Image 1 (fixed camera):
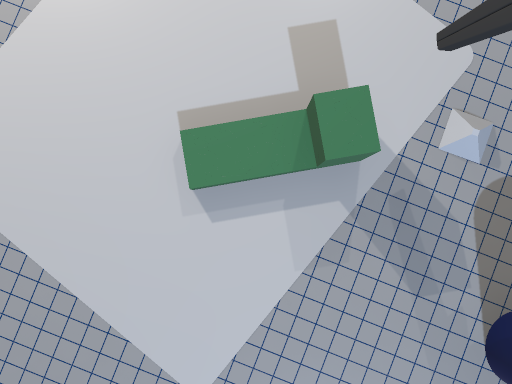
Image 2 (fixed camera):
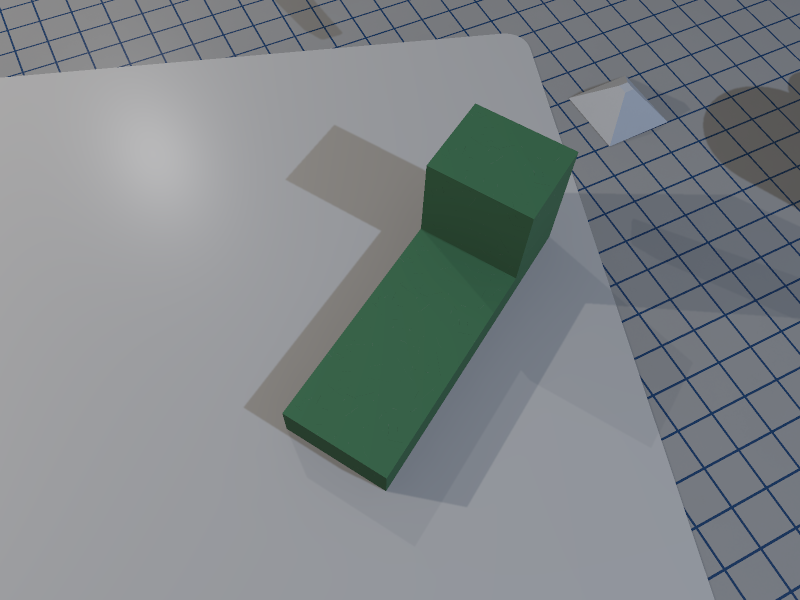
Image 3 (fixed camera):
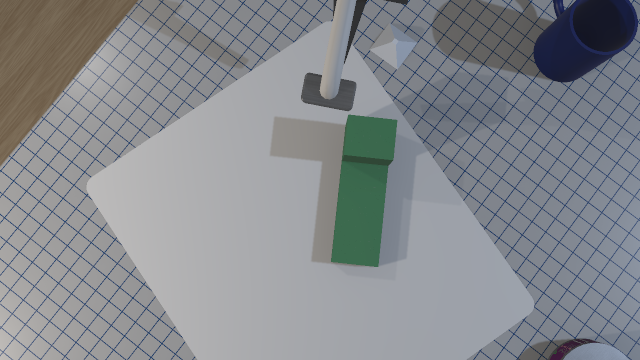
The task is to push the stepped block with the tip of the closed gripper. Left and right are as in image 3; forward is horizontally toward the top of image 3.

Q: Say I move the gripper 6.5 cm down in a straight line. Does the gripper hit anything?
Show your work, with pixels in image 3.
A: Path of the gripper's tip: [339, 59] to [337, 76]
Height above the table: 8.3 cm to 1.8 cm
Nothing is in the way.
Answer: No.
